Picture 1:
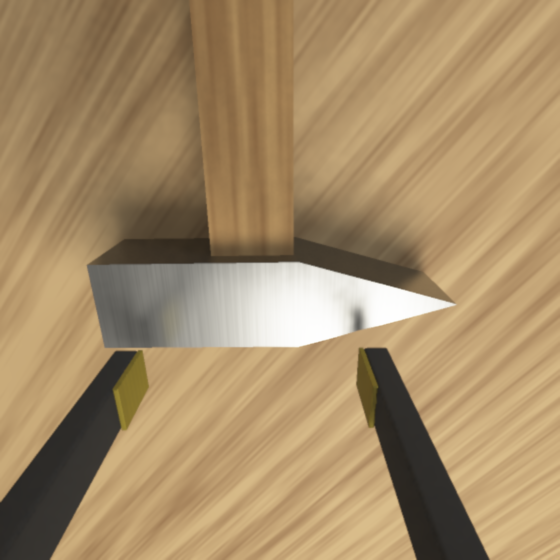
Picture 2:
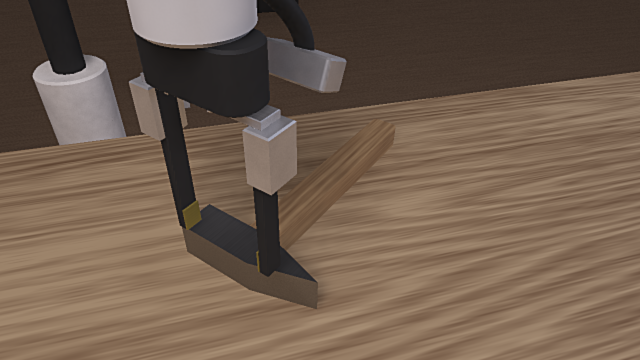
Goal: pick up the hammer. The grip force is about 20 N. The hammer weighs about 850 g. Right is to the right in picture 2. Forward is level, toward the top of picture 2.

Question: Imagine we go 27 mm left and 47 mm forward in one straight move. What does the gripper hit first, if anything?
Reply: Nothing
